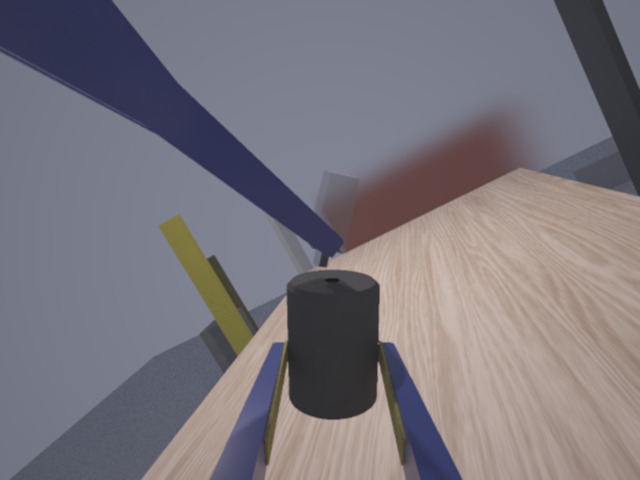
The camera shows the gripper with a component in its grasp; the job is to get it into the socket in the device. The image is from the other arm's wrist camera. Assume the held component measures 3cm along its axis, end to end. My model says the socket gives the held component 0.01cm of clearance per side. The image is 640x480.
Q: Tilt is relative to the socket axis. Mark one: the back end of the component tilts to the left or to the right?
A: right
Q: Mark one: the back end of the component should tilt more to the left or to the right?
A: left
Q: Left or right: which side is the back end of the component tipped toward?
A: Right
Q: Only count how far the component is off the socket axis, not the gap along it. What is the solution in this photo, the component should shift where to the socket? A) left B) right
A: B
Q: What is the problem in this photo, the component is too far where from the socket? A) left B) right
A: A
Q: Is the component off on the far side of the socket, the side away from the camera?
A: Yes
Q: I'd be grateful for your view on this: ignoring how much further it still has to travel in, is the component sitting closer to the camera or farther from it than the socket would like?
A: farther
